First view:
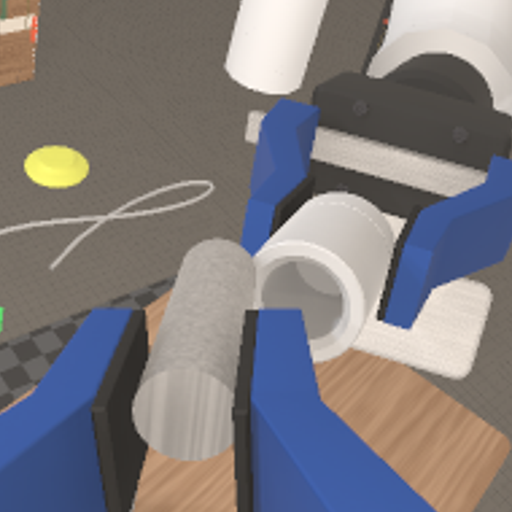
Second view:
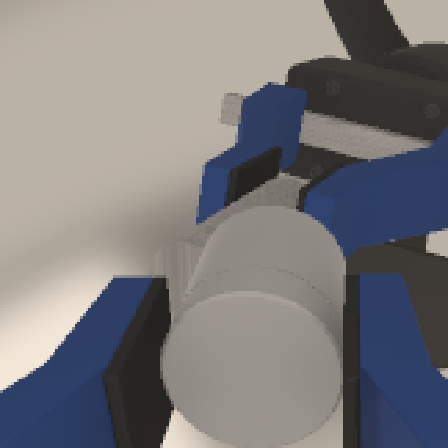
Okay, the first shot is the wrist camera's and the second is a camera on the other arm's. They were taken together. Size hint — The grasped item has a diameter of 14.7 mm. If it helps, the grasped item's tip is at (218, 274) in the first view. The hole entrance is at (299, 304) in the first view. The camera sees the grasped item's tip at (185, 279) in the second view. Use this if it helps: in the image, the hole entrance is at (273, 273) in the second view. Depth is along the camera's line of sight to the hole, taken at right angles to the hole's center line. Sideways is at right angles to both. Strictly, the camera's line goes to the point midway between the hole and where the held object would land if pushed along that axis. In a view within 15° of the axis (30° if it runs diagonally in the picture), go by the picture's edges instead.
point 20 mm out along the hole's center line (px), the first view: (266, 352)
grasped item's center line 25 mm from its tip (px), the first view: (205, 331)
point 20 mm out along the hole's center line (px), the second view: (282, 232)
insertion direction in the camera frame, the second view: [-0.02, 0.40, -0.92]
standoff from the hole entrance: 2 mm
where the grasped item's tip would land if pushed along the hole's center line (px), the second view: (183, 285)
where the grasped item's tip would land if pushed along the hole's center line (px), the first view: (222, 270)
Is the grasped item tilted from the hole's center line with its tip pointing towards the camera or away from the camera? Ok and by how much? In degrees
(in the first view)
11° away
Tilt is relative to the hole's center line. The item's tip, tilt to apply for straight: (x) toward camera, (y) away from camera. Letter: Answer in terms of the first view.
x
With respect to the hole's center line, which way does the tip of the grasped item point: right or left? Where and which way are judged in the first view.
left
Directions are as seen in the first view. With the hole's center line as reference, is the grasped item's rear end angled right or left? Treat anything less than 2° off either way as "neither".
right
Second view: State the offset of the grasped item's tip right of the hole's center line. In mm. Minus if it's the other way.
-15
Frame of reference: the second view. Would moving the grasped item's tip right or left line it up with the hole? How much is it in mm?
15 mm right
